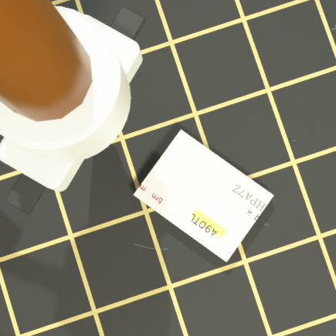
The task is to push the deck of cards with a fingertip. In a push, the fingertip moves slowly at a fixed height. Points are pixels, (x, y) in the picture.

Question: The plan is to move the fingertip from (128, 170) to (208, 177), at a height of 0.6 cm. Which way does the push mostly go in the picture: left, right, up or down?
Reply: right

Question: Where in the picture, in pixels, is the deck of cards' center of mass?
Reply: (203, 195)

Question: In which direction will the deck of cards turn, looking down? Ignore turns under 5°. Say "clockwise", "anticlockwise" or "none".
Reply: clockwise
